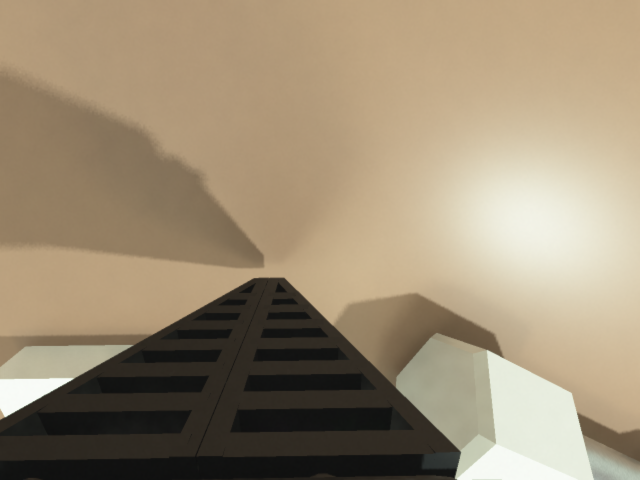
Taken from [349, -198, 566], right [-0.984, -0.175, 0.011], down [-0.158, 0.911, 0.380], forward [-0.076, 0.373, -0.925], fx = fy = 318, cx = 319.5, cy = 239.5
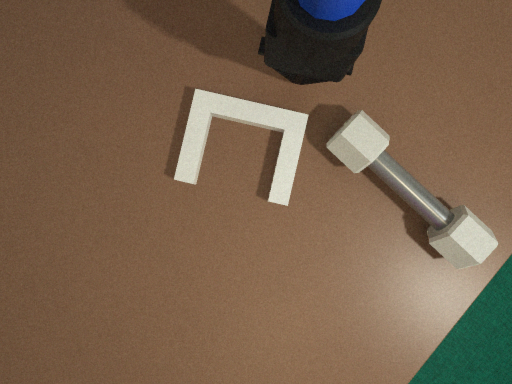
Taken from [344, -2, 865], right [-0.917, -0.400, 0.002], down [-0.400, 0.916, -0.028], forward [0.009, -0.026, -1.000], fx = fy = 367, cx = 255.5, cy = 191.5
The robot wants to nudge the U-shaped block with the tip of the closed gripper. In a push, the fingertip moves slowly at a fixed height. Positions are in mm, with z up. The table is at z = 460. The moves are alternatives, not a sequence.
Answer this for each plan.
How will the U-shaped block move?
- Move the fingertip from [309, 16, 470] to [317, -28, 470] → It slides, and turns counterclockwise by about 10° (seen from above).
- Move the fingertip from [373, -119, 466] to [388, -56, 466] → It slides along with almost no turn.
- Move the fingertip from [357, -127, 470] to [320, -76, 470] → It slides, and turns clockwise by about 20° (seen from above).
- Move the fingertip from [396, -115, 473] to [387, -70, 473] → It slides along with almost no turn.
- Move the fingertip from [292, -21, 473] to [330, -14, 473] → It slides, and turns clockwise by about 10° (seen from above).
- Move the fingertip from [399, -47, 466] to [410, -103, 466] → It slides, and turns clockwise by about 10° (seen from above).
